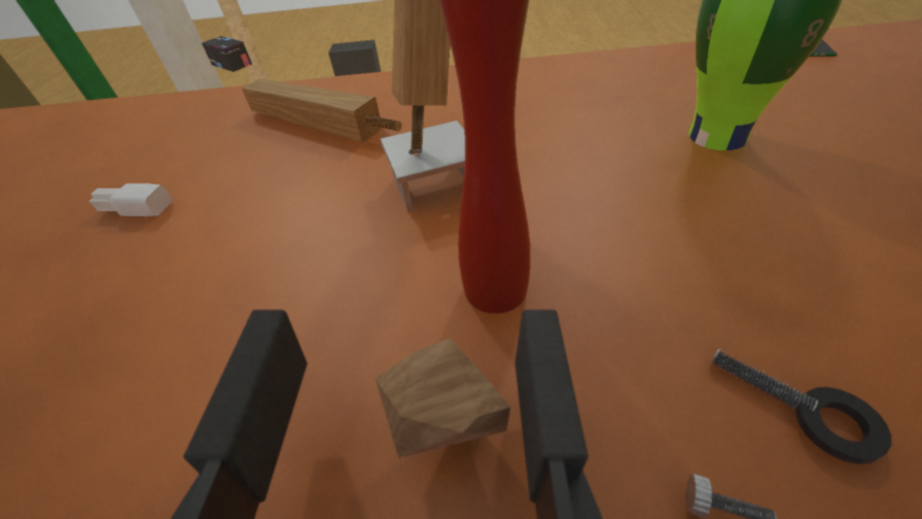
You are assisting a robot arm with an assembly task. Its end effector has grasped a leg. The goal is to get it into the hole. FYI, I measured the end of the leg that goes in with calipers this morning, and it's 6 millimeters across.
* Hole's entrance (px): (415, 150)
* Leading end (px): (416, 148)
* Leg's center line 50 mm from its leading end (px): (421, 33)
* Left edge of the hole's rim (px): (408, 151)
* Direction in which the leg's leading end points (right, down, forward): [-0.10, 0.82, 0.57]
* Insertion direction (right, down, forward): [0.08, 0.71, 0.70]
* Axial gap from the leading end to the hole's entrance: 1.8 mm
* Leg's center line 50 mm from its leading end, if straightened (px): (397, 38)
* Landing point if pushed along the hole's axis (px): (417, 151)
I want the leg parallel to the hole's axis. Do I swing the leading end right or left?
Right
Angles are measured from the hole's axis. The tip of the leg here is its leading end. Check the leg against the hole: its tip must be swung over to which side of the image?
Right
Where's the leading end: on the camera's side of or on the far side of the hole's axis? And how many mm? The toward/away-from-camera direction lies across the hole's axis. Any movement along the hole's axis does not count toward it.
Camera's side, 1.0 mm
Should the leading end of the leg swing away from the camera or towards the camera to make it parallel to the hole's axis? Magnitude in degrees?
Away, 8°
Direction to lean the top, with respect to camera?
Toward the camera.
